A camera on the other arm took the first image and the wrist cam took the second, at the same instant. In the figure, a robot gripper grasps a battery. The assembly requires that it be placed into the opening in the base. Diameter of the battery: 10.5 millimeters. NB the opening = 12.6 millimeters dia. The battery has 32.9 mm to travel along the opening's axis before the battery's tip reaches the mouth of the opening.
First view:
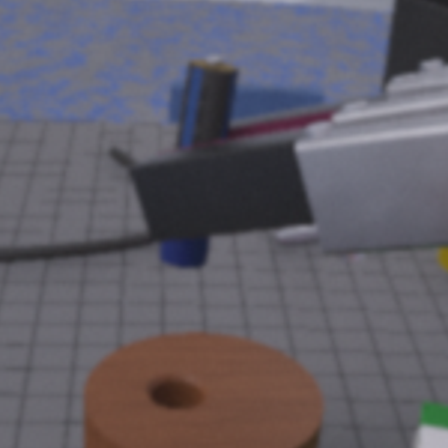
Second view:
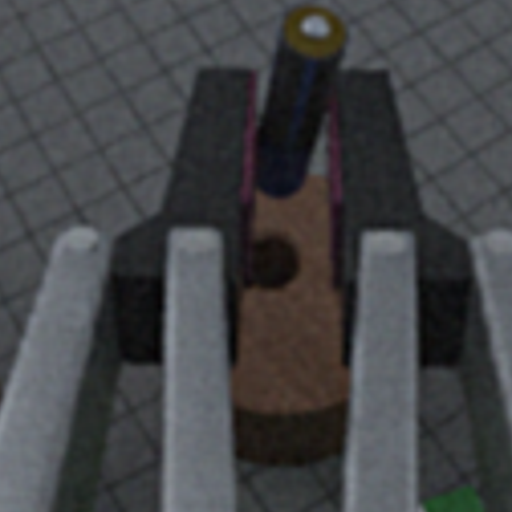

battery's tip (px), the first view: [182, 261]
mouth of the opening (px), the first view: [177, 391]
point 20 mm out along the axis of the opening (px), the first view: [181, 316]
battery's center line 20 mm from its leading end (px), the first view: [196, 174]
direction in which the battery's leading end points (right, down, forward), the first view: [-0.17, 0.83, 0.54]
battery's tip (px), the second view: [277, 175]
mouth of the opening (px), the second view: [271, 260]
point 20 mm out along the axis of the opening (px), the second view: [269, 215]
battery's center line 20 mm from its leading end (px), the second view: [292, 116]
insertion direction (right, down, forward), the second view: [0.01, 0.65, 0.76]
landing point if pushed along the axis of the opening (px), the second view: [278, 255]
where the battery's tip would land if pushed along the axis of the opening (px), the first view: [176, 386]
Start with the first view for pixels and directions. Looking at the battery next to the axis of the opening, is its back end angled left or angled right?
right
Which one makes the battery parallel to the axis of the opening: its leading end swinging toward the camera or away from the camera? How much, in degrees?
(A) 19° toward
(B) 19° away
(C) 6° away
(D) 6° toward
C
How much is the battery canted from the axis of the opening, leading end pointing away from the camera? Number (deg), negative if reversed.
-6
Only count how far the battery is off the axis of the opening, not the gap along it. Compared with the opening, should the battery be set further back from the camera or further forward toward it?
Further forward
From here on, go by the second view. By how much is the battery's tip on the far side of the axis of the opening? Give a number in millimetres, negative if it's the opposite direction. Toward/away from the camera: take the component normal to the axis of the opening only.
+1.2
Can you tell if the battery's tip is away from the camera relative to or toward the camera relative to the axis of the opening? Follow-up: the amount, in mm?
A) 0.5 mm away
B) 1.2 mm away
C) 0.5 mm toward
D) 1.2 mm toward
B
